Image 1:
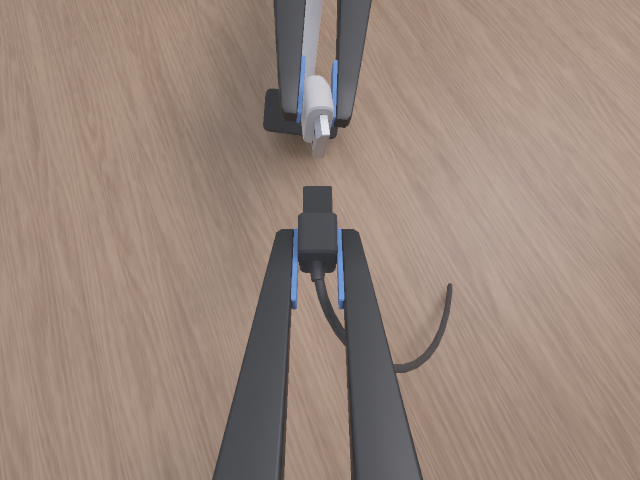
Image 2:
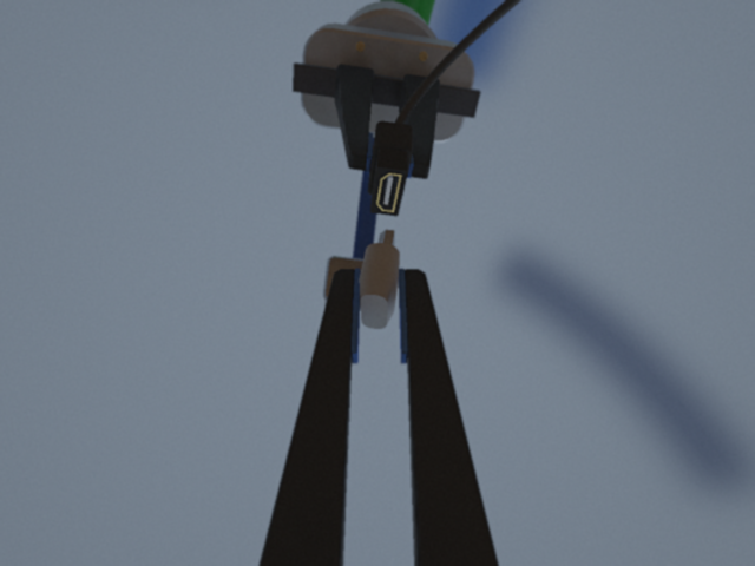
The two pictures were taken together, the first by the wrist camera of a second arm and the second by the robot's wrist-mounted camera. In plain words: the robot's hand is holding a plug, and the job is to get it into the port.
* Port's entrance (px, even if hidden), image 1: (317, 199)
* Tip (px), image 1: (320, 147)
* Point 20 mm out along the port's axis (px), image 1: (317, 152)
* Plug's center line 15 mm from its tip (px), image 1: (316, 114)
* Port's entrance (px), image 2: (388, 193)
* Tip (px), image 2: (387, 245)
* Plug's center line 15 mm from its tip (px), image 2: (380, 282)
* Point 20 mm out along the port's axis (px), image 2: (385, 236)
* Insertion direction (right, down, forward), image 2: [0.05, -0.78, 0.63]
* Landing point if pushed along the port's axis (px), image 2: (389, 206)
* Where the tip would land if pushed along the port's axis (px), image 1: (320, 192)
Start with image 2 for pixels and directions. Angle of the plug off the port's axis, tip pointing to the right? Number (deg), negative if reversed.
5.9
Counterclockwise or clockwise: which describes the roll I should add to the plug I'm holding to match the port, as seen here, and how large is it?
Clockwise, 7.6°.
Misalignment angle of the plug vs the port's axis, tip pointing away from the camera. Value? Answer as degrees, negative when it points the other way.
0.9
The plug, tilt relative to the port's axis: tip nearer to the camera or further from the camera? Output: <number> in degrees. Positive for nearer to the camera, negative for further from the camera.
-0.9
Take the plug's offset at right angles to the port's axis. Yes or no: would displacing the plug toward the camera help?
Yes
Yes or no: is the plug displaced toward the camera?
No
